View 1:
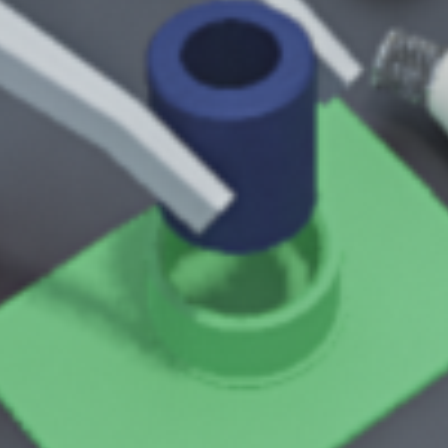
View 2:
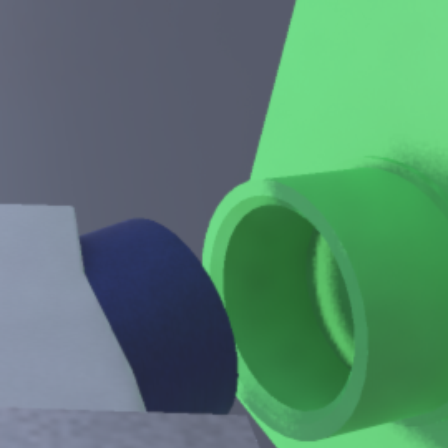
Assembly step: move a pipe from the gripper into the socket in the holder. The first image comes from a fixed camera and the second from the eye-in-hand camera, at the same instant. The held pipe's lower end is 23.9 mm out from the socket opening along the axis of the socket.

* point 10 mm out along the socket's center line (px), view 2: x=229, y=316
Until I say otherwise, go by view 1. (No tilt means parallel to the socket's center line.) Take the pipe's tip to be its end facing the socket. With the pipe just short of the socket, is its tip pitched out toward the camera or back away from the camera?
Out toward the camera
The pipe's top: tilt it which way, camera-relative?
Toward the camera.
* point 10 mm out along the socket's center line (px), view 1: x=241, y=222
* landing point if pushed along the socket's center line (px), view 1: x=239, y=247
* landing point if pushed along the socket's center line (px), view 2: x=274, y=302
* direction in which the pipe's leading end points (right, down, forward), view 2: [0.87, -0.24, 0.42]
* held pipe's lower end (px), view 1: x=237, y=194
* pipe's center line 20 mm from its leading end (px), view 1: x=234, y=135
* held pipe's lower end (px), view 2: x=164, y=321
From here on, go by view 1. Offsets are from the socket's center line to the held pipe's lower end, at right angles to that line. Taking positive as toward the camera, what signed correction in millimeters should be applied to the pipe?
-0.9 mm
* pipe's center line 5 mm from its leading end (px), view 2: x=141, y=330
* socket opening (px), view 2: x=273, y=308
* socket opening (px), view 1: x=242, y=244
